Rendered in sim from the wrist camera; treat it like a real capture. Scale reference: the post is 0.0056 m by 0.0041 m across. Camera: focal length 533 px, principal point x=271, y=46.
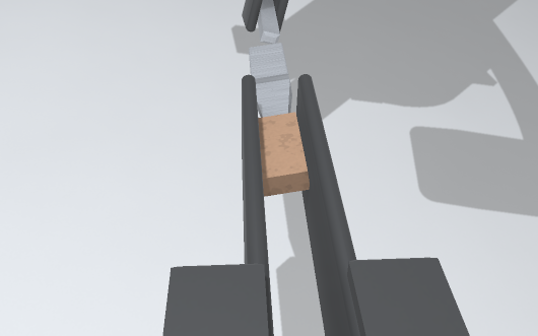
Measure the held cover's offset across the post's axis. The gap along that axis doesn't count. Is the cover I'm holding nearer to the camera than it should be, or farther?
It's nearer than it should be.
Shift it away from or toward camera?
Away
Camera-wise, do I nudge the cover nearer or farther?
farther
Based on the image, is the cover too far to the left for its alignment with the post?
Yes
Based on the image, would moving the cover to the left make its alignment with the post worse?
Yes
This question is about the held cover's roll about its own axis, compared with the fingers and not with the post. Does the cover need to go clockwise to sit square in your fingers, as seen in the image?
Yes
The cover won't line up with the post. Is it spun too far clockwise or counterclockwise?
It's spun 24° too far counterclockwise.
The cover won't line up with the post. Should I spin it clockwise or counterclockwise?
Spin it 24° clockwise.
